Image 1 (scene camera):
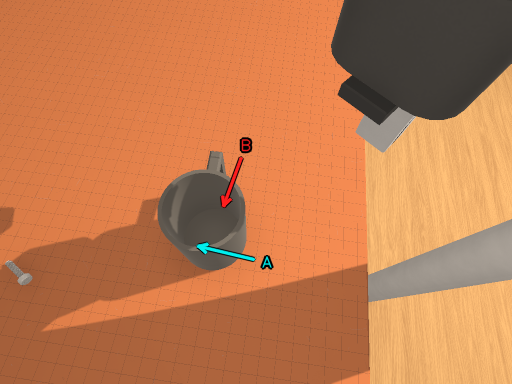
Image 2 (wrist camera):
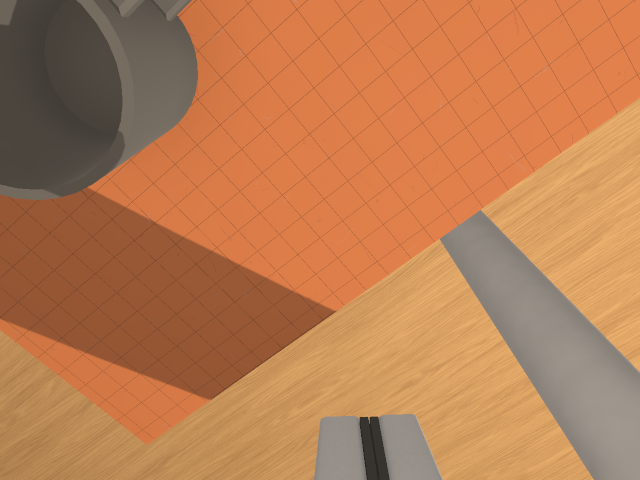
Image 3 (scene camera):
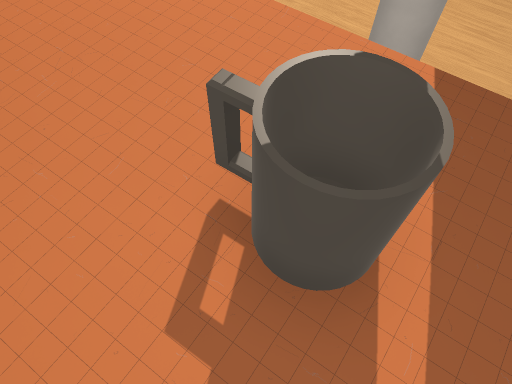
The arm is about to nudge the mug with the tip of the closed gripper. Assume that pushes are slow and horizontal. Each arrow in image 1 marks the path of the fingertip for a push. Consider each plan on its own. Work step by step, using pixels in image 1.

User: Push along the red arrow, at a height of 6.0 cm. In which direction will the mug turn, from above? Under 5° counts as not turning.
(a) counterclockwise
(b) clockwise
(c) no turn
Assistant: Center of mass: [210, 220]
Path: [241, 158] to [223, 205]
Looking along the push, its line passes 1.1 cm left of the center of mass.
Pushing on the left turns it clockwise.
Answer: b

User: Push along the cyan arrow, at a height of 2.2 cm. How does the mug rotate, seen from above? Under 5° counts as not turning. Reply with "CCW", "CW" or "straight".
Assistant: Center of mass: [210, 220]
Path: [253, 259] to [198, 246]
Looking along the push, its line passes 2.4 cm left of the center of mass.
Pushing on the left turns it clockwise.
Answer: CW
